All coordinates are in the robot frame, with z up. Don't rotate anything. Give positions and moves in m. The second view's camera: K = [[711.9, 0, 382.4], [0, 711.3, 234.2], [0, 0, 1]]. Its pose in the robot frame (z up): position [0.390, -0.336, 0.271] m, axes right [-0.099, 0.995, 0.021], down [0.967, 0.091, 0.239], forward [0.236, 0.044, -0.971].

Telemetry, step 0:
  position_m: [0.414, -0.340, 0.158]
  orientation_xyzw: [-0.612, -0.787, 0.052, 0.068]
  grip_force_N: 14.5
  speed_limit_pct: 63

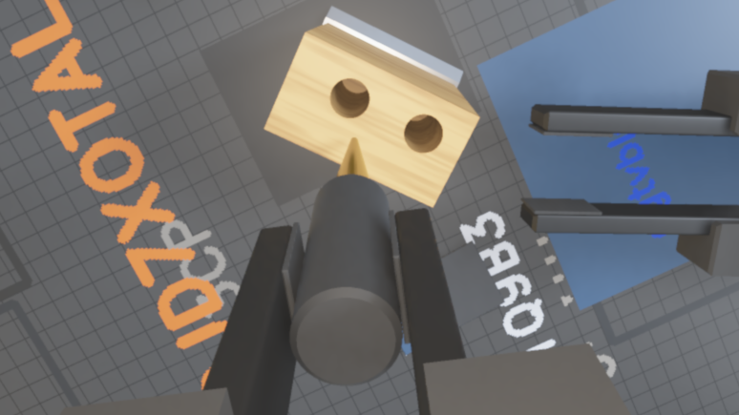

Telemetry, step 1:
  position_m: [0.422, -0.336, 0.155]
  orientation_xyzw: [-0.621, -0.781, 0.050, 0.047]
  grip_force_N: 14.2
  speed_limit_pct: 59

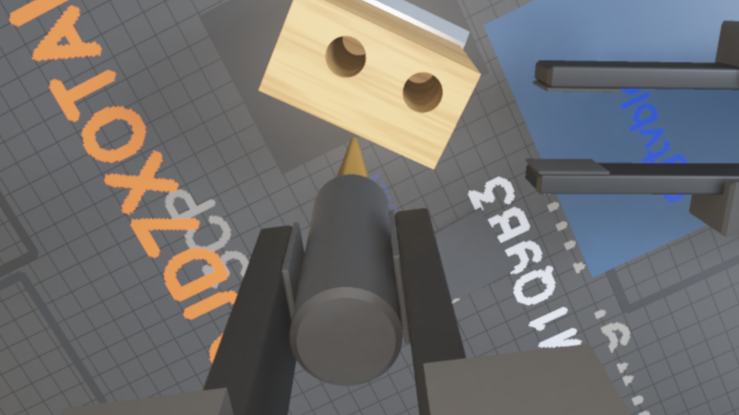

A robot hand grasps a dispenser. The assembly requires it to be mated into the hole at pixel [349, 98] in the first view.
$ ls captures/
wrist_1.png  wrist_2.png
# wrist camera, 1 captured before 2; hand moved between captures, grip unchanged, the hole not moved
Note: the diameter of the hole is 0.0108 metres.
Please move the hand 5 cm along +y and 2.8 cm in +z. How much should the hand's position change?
[0.000, 0.050, 0.028]
